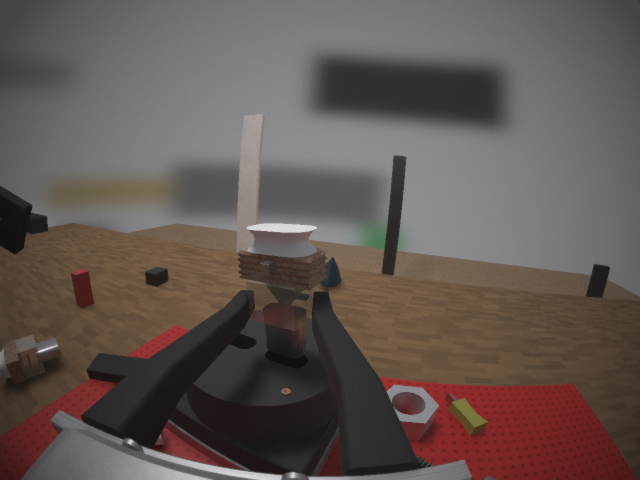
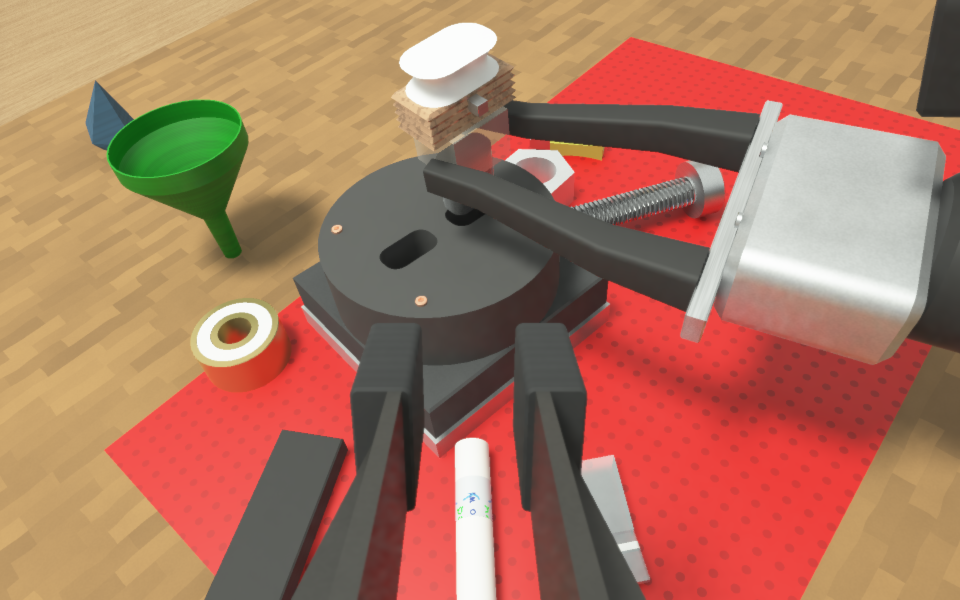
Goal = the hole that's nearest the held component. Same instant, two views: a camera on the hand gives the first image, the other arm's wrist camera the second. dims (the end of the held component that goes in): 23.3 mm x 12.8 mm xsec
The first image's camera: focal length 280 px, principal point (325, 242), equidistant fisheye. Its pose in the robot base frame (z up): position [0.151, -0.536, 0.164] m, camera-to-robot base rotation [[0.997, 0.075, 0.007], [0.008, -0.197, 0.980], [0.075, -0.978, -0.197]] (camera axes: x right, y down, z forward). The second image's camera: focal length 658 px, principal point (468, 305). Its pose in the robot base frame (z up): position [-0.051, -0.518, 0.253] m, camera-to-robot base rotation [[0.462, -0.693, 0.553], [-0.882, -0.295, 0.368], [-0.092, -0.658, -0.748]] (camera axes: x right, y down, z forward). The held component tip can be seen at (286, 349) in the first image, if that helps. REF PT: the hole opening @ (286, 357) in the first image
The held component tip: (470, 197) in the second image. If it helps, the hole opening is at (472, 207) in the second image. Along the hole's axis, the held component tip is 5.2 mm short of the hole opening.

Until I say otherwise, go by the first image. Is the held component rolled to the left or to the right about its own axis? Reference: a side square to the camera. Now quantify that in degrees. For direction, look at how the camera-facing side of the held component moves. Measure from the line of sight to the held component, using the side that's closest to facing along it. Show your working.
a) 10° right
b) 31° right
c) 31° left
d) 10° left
Across its lower end, its midline runs from (270, 344) to (304, 354)
Square to the camera, that would run from (267, 350) to (306, 348)
So it's rolled about 31° to the left
=> c

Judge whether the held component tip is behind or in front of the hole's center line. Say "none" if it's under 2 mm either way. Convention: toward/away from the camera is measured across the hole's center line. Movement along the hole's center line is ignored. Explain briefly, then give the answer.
The first image: lower end at (286, 349), hole at (286, 357)
The second image: lower end at (470, 197), hole at (472, 207)
Let g be the gap along the axis, d the offset away from the first image's camera, and s the offset to the right in the first image
s ≈ 0.3 mm
In the first image it looks 4.6 mm out along the axis: 0.82 g + 0.58 d = 4.6
In the second image it looks -0.4 mm across the axis (right is positive): -0.91 d + 0.42 s = -0.4
Solving: g = 5.2 mm, d = 0.6 mm
=> none

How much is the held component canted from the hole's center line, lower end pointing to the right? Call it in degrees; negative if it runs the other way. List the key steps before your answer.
Lower end at (286, 349)
50 mm back along its center line: (282, 265)
If it were straight, that would be at (289, 264)
The difference has a component of 7.3 px to the left
At about 2.0 px/mm, that's 7.3 / 2.0 = 3.6 mm
Its tail end leans asin(3.6 / 50) = 4° that way, so its lower end points to the right
=> 4

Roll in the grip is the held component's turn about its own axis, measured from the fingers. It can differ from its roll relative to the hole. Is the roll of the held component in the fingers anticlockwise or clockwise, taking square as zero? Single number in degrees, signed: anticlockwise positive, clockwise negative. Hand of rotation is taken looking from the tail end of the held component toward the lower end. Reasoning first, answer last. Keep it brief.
Across its lower end, its midline runs from (270, 344) to (304, 354)
Square in the fingers, that would run from (267, 348) to (306, 350)
So it's rolled about 22° clockwise
=> -22

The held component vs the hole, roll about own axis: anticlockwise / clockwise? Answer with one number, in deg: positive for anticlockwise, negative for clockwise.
0
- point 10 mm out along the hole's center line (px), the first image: (286, 343)
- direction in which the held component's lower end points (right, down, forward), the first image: [0.00, 0.98, 0.21]
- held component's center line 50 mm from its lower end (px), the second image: (455, 97)
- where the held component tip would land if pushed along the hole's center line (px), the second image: (471, 207)
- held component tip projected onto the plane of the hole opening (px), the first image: (286, 356)
